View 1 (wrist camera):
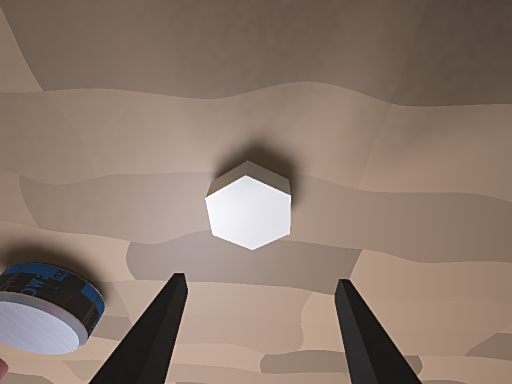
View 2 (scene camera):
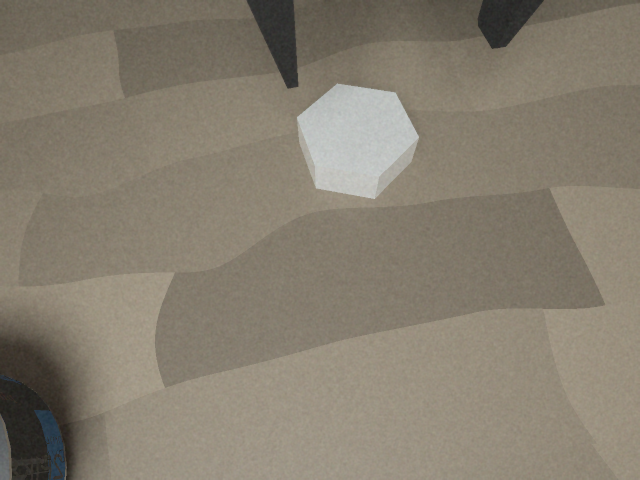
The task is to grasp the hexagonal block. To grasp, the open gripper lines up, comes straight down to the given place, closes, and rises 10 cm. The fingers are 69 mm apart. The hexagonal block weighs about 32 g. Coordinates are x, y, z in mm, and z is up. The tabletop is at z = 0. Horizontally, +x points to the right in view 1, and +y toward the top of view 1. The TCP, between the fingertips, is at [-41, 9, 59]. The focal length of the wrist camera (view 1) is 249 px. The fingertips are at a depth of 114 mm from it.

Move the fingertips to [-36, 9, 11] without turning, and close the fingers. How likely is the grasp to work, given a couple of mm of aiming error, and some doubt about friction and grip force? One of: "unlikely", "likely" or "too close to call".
unlikely
